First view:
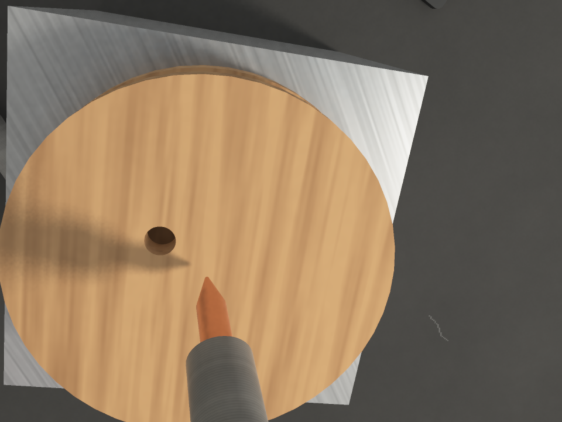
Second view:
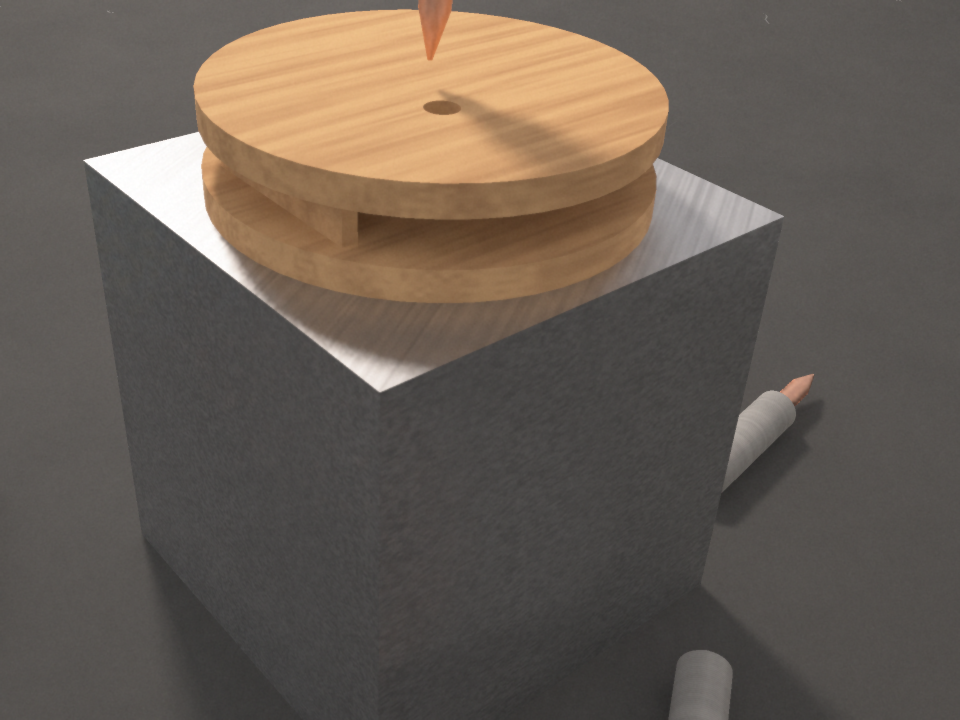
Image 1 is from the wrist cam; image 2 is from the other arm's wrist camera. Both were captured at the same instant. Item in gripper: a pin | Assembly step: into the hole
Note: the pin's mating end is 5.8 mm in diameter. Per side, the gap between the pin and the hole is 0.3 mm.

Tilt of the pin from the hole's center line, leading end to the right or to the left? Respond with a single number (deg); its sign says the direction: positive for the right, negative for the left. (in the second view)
-4

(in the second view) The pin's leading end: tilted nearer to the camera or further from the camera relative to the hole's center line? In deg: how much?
12° nearer

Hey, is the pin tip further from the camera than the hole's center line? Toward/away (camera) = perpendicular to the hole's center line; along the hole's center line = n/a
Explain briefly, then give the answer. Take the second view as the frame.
The second view: leading end at (429, 60), hole at (442, 107)
The first view: leading end at (206, 278), hole at (160, 241)
Let g be the gap along the axis, d the offset away from the second view's camera, and s the offset to the right in the second view
s ≈ -2.4 mm
In the second view it looks 7.9 mm out along the axis: 0.93 g + 0.37 d = 7.9
In the first view it looks 10.7 mm across the axis (right is positive): 0.83 d - 0.56 s = 10.7
Solving: g = 4.0 mm, d = 11.3 mm
=> yes

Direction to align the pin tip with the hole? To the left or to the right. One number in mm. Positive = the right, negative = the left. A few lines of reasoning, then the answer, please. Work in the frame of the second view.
Leading end at (429, 60), hole at (442, 107)
Gap along the axis ≈ 4.1 mm
Pushed straight in, it lands at (429, 82)
Its miss has a component of 13.8 px to the left
Scale that way ≈ 5.82 px/mm
Offset = 13.8 / 5.82 = 2.4 mm
=> +2.4
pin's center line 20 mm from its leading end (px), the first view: (217, 348)
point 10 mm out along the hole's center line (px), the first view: (155, 261)
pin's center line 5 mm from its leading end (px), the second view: (432, 30)
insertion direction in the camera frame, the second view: [-0.05, 0.83, 0.56]
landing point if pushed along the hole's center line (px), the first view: (206, 269)
